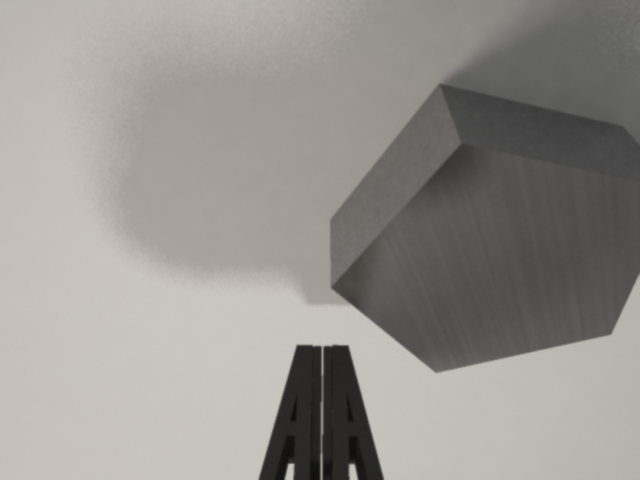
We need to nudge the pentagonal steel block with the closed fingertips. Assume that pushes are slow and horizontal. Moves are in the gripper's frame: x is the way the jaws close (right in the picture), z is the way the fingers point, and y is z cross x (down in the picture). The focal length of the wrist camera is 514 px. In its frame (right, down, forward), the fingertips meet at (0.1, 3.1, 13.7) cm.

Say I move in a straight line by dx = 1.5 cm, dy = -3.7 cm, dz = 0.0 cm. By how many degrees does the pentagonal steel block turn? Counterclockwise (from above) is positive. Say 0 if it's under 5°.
-26

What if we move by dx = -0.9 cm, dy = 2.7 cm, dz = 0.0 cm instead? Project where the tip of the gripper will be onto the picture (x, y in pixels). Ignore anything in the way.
(291, 409)
